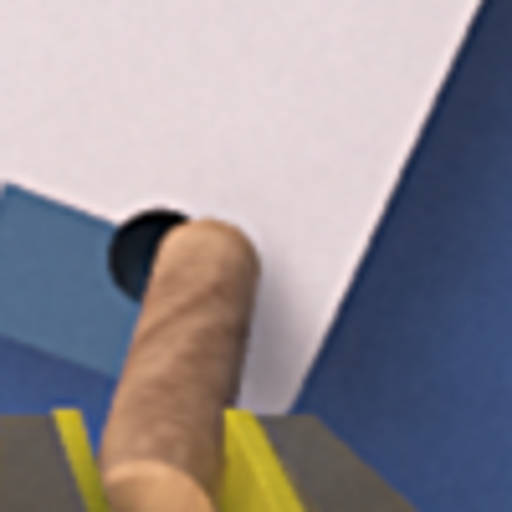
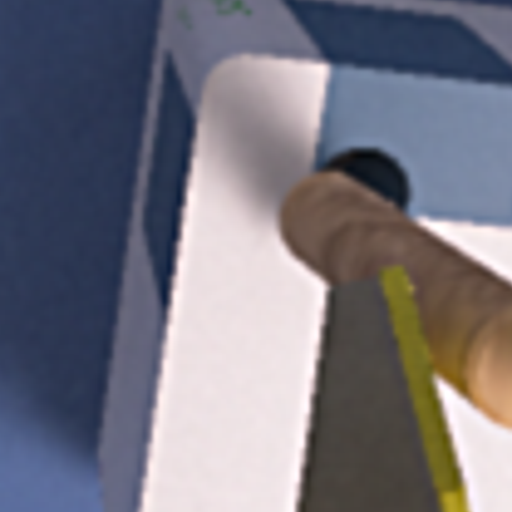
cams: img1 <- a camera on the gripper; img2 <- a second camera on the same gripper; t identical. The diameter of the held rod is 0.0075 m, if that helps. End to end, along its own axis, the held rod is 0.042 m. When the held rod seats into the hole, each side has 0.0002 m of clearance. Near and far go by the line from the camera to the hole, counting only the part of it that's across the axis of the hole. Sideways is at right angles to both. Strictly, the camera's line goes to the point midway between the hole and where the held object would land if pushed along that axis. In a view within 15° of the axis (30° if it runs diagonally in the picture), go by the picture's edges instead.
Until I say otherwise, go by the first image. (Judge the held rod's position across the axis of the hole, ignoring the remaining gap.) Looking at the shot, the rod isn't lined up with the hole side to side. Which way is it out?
Right
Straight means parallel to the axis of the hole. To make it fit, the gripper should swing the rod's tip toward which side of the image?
Left
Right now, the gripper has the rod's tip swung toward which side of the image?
Right
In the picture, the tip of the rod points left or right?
right
